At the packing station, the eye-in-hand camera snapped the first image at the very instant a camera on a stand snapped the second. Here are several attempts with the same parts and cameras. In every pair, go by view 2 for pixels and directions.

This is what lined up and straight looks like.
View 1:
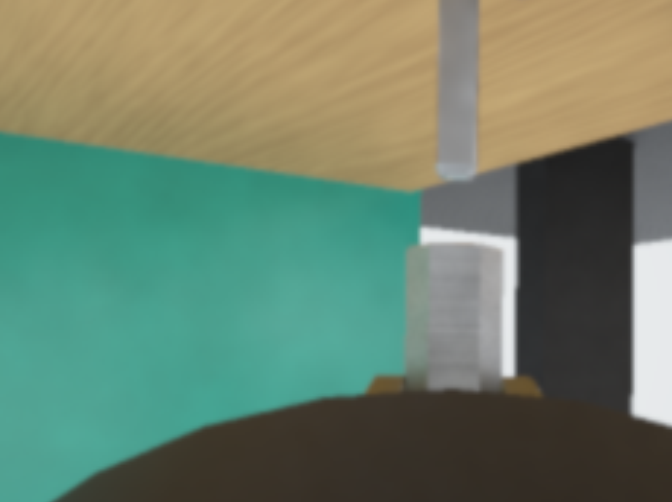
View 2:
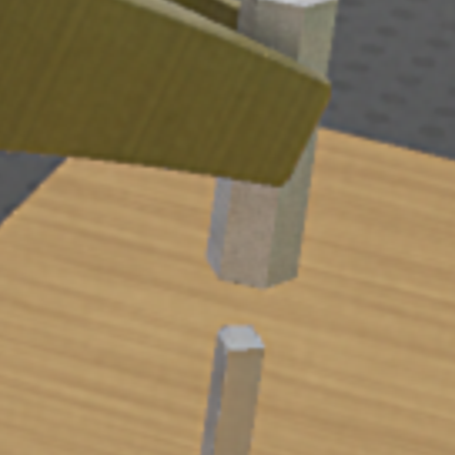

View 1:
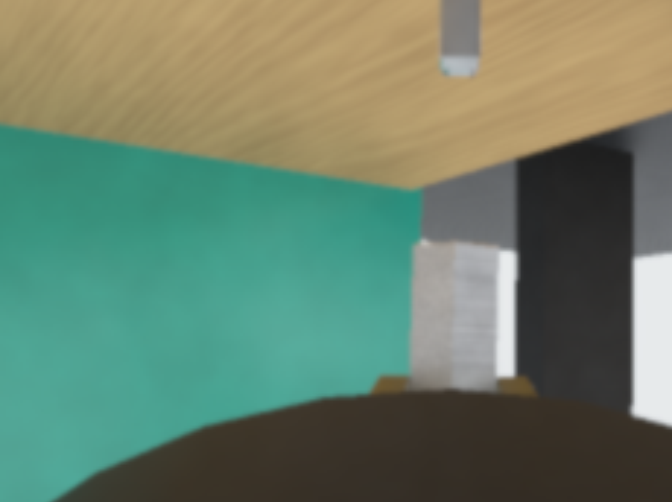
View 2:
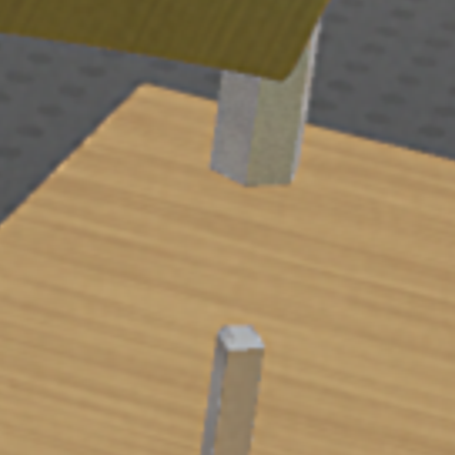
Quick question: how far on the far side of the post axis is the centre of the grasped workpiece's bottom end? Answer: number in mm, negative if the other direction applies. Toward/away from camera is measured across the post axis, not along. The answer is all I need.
-1

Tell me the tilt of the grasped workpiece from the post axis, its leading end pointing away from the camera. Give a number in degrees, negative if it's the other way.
1

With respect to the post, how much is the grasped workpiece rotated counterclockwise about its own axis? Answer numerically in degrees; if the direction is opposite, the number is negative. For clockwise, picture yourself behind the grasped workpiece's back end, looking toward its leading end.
-28

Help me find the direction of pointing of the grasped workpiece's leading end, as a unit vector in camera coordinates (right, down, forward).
[-0.14, 0.94, 0.32]

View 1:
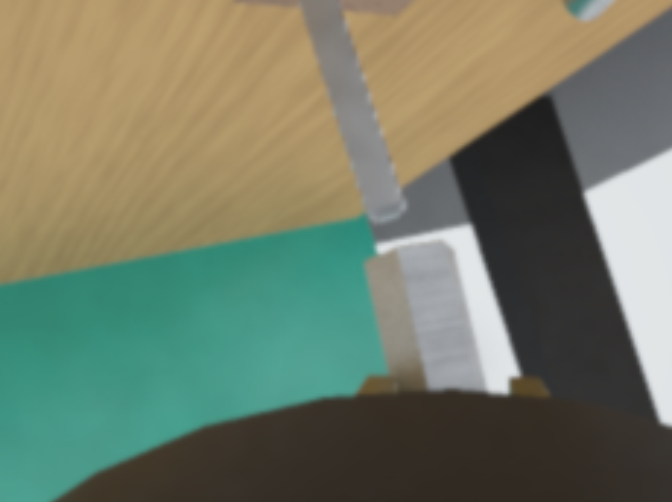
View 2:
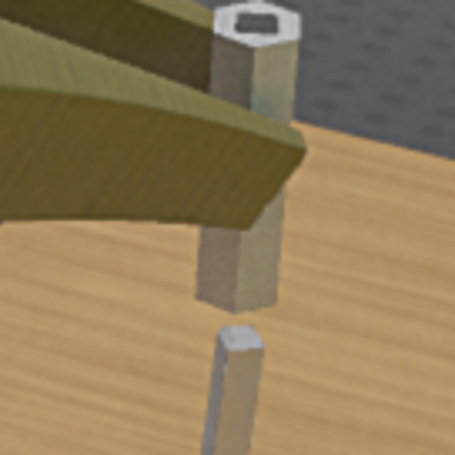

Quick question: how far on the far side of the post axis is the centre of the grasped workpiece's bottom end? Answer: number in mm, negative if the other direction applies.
1

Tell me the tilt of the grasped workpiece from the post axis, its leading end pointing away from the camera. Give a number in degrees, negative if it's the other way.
7

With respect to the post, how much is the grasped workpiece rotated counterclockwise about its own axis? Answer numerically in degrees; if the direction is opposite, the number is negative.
-19

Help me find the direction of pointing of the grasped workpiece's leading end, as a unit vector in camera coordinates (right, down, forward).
[-0.09, 0.90, 0.42]
